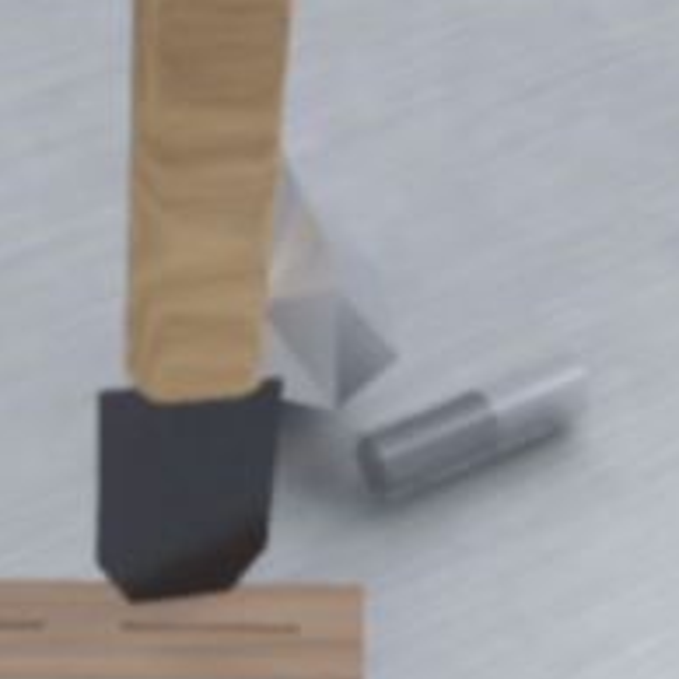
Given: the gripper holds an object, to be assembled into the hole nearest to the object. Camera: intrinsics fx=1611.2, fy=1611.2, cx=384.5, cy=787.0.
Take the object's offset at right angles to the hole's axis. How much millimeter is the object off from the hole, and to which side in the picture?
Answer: 4.2 mm to the left

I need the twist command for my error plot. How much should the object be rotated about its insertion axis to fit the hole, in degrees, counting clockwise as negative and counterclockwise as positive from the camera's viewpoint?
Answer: -22°

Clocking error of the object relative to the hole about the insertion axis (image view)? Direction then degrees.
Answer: CCW 22 deg

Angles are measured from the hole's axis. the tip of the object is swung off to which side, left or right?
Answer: left

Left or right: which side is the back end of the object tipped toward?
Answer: Right

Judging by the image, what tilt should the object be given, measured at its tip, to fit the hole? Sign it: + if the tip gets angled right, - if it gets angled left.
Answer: 6°

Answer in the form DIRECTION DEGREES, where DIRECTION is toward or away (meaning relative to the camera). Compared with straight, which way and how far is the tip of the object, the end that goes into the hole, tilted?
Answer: away 4

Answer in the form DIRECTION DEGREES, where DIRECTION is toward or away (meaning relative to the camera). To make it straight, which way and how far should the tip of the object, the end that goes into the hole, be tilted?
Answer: toward 4
